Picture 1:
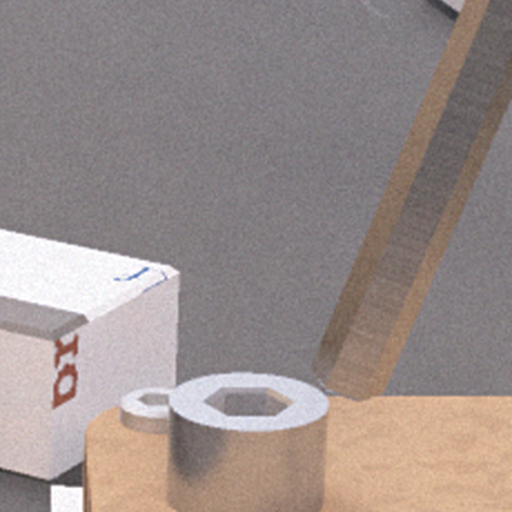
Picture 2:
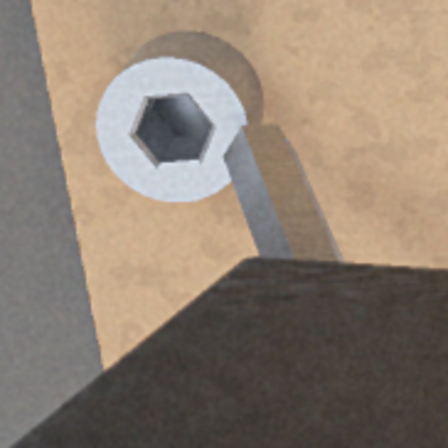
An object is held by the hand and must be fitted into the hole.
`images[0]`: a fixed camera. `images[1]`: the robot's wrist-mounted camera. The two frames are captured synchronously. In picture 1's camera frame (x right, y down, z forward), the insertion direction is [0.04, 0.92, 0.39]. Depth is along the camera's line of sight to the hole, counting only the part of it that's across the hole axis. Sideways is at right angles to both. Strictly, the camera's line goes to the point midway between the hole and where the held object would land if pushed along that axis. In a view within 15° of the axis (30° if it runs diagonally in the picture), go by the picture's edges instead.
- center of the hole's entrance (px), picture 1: (248, 401)
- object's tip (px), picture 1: (345, 384)
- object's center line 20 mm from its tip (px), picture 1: (448, 142)
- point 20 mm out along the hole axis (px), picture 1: (259, 137)
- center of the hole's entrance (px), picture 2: (172, 131)
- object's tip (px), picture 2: (259, 152)
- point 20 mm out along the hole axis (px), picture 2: (112, 227)
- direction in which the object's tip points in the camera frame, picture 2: [-0.31, -0.43, 0.85]
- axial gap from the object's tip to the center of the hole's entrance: 2 mm
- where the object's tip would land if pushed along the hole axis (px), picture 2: (263, 144)
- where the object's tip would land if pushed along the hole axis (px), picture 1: (343, 410)
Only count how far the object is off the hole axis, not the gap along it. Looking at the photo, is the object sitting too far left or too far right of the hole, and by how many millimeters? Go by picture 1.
Too far right, 7 mm
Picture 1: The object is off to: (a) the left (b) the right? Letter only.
b
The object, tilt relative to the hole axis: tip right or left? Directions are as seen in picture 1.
left
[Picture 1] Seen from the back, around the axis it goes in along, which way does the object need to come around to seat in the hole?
Counterclockwise
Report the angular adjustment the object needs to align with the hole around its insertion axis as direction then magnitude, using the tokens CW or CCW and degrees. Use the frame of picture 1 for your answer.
CCW 9
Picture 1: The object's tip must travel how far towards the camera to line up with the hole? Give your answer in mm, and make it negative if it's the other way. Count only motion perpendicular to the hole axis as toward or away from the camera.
-1
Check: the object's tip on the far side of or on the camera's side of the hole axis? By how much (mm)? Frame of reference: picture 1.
1 mm to the camera's side
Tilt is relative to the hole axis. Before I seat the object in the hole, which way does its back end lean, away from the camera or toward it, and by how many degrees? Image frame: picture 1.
Toward the camera, by 6 degrees.
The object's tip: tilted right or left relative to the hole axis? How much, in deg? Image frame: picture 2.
18 degrees left
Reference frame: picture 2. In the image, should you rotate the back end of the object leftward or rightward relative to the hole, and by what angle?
Leftward, 18°
